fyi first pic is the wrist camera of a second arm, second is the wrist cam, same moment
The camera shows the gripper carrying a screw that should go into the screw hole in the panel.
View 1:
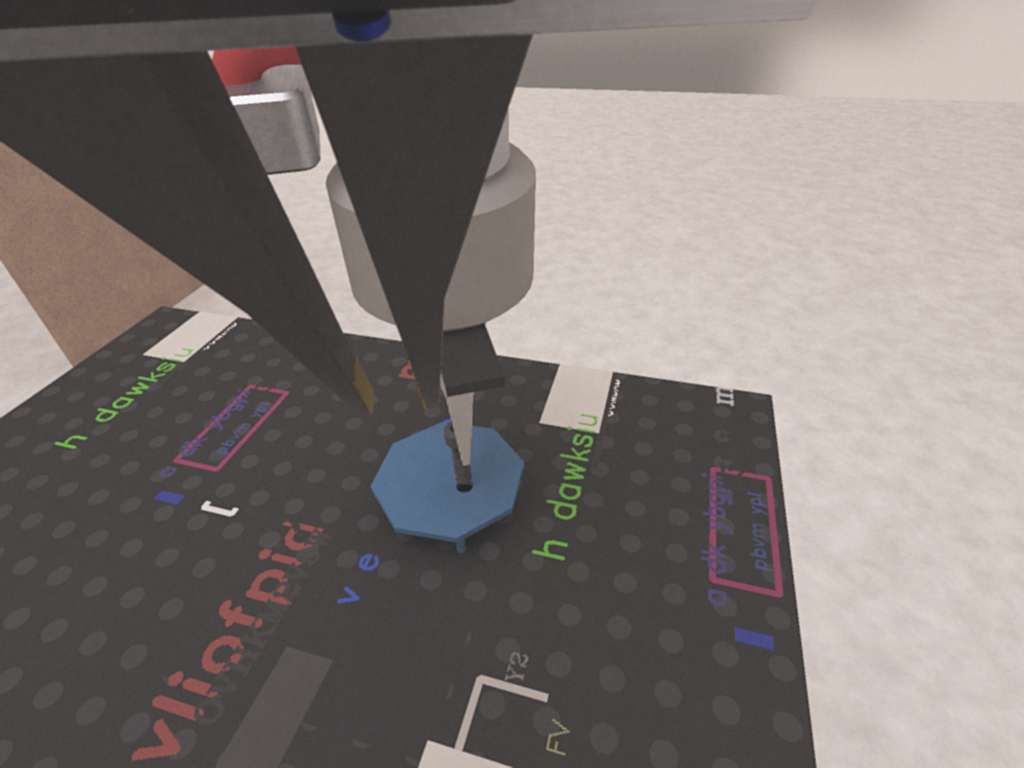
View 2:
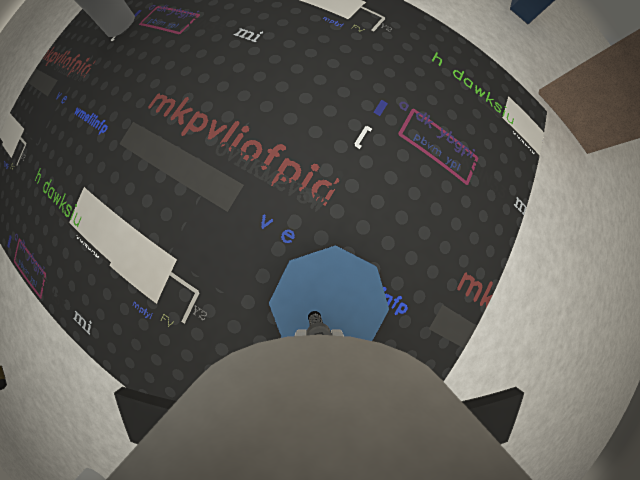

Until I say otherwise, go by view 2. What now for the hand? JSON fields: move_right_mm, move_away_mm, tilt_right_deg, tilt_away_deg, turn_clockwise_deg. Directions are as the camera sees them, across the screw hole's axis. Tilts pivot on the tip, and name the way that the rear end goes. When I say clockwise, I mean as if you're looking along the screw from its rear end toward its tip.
{"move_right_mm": -0.1, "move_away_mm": -0.1, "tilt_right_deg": 0, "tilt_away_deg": 0, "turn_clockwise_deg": 0}
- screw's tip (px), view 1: (463, 478)
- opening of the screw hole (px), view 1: (464, 485)
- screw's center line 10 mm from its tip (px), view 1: (462, 467)
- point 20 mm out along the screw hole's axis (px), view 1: (461, 463)
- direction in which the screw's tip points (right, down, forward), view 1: [0.03, 0.77, 0.64]
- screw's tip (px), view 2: (315, 319)
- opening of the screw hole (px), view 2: (314, 317)
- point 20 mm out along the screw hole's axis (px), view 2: (316, 324)
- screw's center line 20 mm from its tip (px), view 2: (317, 327)
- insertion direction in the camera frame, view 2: [-0.08, 0.00, 1.00]
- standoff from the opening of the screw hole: 7 mm
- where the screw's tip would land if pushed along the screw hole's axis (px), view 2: (314, 317)
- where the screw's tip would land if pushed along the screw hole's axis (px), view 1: (464, 485)
